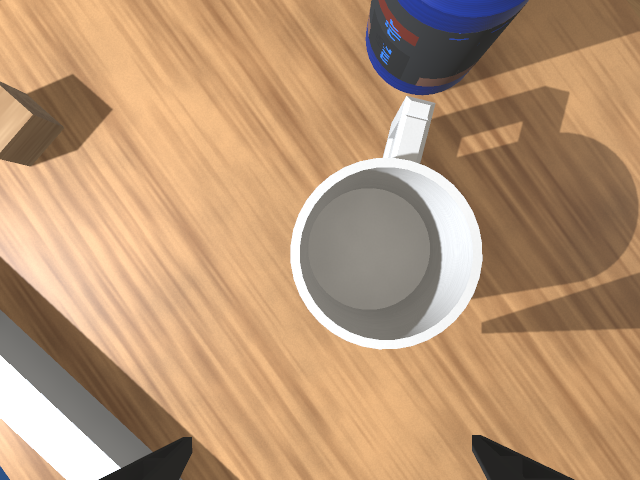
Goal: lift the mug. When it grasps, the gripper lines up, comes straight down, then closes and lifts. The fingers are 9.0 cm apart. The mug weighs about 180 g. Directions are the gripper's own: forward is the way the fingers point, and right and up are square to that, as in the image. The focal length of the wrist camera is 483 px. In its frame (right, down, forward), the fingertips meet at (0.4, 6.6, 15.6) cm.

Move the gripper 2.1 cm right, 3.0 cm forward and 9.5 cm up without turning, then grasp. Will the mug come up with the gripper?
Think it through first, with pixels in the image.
Open fingertips: (263, 163) and (499, 159)
Their height above the table: 7.5 cm
Way in: clear.
The fingers overlap it by 0.5 cm from their tips.
They only catch its edge, so the first finger pushes it aside.
Answer: No

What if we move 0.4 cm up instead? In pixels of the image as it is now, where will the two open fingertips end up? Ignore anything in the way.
(192, 433) and (471, 431)

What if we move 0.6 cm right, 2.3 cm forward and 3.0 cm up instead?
(223, 337) and (468, 334)

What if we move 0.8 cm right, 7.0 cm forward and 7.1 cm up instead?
(249, 228) and (442, 226)

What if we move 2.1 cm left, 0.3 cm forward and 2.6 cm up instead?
(128, 364) and (402, 361)

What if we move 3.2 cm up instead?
(190, 345) and (470, 342)

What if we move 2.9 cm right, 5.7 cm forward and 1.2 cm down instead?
(295, 416) and (501, 415)
